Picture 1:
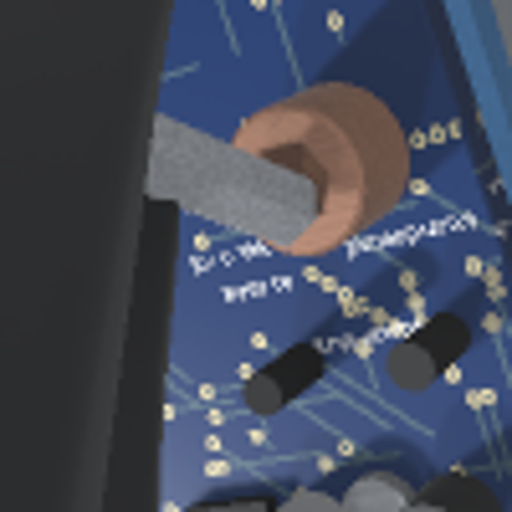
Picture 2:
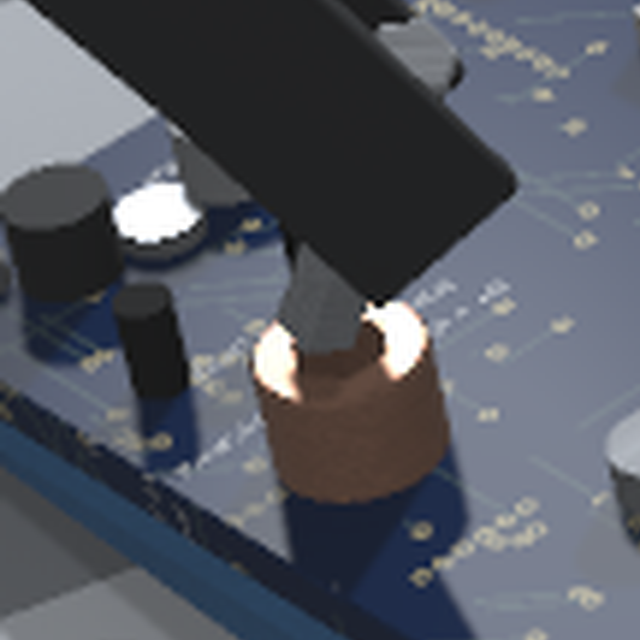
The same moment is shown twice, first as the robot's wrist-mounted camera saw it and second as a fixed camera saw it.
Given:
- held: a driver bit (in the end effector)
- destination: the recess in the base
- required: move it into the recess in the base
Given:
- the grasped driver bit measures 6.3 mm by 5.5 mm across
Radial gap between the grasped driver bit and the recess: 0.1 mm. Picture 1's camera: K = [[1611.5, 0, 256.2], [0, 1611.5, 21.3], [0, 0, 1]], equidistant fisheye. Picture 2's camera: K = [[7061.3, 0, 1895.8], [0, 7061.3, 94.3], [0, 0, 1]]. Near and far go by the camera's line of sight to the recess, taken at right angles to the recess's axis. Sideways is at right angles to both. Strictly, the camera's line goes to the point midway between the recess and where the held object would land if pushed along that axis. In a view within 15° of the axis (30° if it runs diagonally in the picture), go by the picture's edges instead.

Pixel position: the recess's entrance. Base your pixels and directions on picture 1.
(291, 182)
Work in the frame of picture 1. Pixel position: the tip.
(288, 210)
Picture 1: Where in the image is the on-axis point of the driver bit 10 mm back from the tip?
(207, 177)
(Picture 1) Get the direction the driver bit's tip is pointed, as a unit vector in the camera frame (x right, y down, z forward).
[0.60, 0.32, 0.73]
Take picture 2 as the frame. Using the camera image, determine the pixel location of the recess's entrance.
(339, 348)
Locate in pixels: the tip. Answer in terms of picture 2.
(319, 319)
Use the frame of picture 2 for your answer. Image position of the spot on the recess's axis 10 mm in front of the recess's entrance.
(313, 232)
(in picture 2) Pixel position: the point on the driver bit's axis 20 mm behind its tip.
(372, 170)
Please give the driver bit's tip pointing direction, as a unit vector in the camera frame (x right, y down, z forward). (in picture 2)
[-0.35, 0.52, 0.78]
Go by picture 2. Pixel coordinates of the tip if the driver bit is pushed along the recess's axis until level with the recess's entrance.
(323, 336)
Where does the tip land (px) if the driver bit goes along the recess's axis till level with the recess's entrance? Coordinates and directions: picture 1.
(297, 205)
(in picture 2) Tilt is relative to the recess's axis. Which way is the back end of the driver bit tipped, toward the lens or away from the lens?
Toward the lens
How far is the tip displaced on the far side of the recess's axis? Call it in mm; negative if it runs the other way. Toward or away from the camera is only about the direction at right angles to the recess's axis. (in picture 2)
2
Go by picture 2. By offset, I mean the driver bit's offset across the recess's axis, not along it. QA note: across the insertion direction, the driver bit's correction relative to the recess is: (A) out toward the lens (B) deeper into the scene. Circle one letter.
A
